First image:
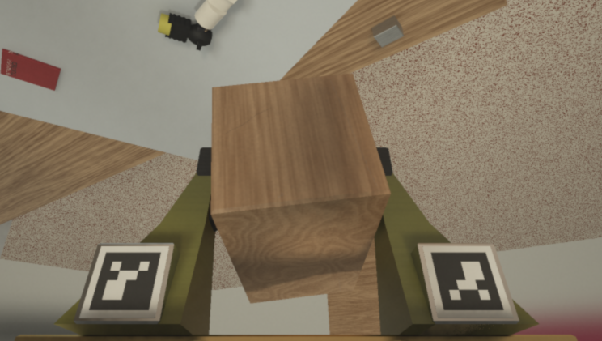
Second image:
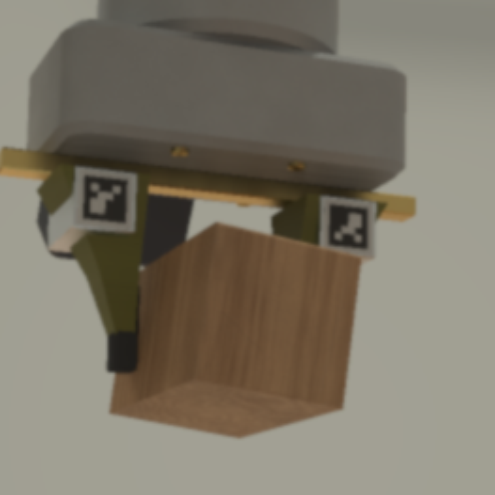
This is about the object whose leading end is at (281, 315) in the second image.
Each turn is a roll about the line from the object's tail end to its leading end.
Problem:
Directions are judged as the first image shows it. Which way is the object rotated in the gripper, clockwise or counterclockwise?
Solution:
counterclockwise
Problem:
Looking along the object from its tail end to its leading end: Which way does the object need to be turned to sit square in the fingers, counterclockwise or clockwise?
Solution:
clockwise
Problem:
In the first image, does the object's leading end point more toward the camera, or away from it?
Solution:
away
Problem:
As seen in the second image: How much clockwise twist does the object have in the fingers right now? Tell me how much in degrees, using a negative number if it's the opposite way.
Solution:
7
